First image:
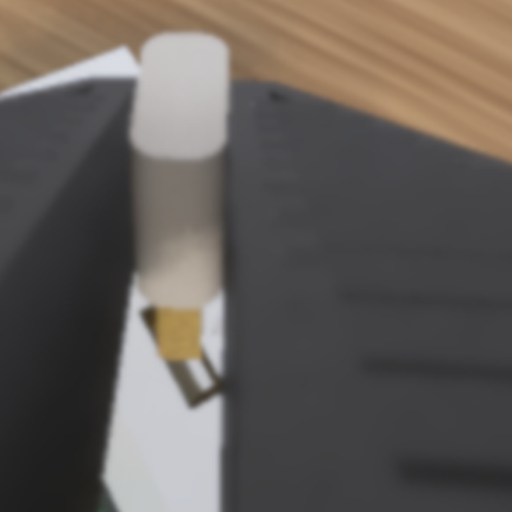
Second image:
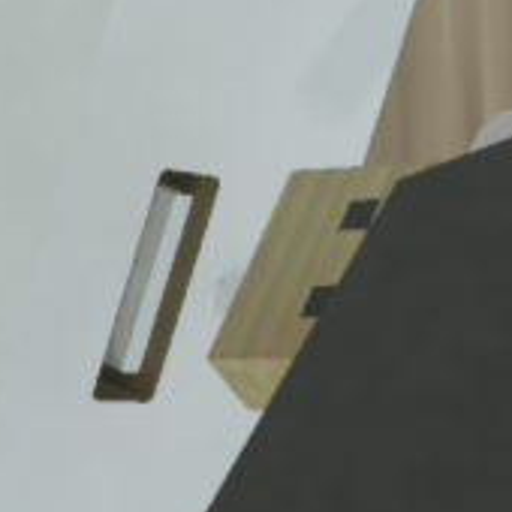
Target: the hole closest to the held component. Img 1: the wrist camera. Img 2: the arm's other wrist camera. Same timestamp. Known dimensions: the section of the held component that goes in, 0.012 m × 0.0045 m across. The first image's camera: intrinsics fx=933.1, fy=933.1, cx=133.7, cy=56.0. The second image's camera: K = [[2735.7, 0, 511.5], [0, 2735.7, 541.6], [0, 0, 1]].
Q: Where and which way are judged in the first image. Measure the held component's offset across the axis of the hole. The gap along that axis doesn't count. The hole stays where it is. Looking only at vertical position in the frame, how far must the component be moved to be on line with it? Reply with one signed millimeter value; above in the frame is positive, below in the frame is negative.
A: -2.1 mm

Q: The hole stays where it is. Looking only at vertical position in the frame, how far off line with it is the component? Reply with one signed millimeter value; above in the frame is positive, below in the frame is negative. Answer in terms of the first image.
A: +2.1 mm

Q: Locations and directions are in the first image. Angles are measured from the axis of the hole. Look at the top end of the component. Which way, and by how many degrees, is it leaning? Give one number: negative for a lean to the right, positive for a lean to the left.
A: +10°

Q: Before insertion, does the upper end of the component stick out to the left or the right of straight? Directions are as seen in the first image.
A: left

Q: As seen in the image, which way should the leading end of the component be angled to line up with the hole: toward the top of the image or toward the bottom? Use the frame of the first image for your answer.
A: top

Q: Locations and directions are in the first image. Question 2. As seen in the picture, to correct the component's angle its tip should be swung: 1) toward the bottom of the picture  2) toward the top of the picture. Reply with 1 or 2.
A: 2

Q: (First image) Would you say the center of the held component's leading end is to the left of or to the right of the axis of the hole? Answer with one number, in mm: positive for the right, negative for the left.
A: -1.1

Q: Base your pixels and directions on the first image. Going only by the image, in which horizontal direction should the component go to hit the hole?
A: Rightward

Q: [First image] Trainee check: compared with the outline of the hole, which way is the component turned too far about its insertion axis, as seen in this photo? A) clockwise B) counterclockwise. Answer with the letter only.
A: A

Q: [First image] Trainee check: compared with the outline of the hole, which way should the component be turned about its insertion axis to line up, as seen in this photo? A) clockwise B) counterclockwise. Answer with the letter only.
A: B
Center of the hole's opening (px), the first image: [181, 350]
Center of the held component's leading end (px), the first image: [182, 313]
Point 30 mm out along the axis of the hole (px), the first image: [244, 254]
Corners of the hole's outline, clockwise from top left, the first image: [136, 311], [173, 293], [227, 390], [190, 411]
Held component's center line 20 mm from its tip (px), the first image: [182, 184]
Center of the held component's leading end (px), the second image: [268, 289]
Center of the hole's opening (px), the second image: [156, 288]
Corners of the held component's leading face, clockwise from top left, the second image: [288, 167], [331, 224], [247, 414], [201, 359]
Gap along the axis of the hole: 6.7 mm
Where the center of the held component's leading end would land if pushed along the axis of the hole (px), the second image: [170, 244]
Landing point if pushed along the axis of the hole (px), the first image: [171, 331]
